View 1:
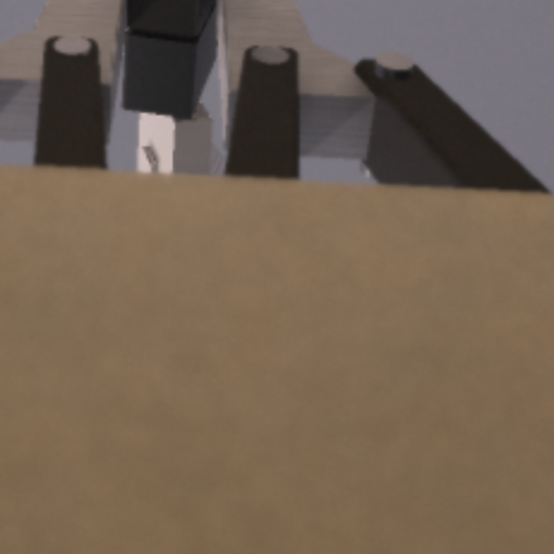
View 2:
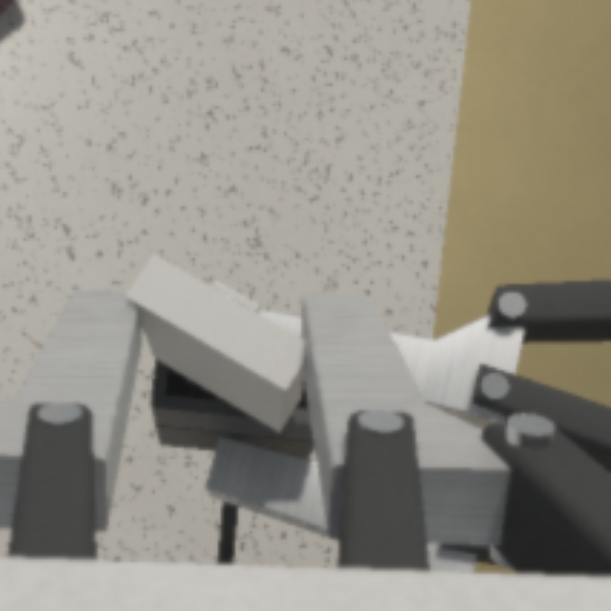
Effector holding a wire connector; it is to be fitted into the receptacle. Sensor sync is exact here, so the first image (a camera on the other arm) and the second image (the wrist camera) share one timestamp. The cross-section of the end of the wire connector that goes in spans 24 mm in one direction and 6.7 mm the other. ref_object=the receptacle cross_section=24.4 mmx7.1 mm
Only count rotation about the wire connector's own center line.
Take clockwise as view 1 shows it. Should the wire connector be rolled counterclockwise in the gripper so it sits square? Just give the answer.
no
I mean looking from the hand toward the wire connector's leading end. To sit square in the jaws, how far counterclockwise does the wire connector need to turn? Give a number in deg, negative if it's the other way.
31
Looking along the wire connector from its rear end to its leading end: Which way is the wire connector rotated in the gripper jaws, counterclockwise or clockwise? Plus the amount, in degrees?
clockwise, 31 degrees
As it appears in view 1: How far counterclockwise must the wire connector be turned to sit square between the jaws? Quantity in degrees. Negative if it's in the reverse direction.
-31
